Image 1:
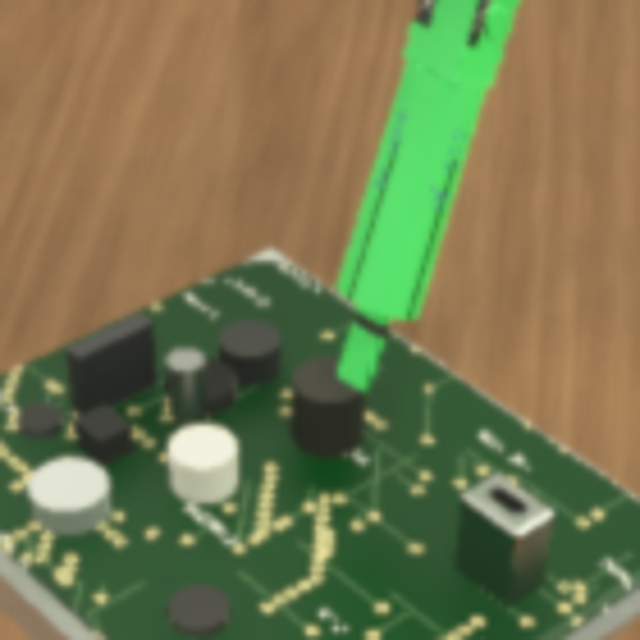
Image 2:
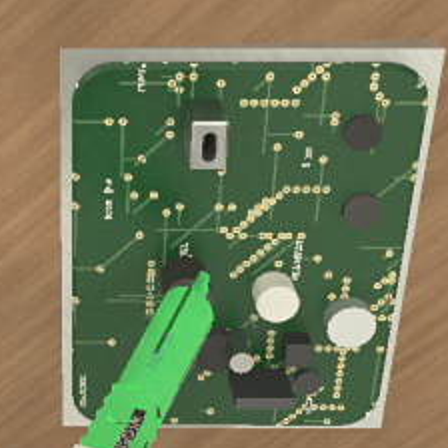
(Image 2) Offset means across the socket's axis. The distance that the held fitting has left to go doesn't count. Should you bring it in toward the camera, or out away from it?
In toward the camera
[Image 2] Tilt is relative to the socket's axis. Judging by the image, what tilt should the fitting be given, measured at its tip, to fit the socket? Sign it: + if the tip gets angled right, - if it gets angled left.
-22°
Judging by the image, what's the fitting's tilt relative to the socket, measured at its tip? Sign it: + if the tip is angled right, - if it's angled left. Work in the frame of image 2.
22°
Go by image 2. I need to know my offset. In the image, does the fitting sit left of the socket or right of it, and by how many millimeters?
Left of it, 5.8 mm
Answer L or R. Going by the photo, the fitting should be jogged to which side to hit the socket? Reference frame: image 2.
R
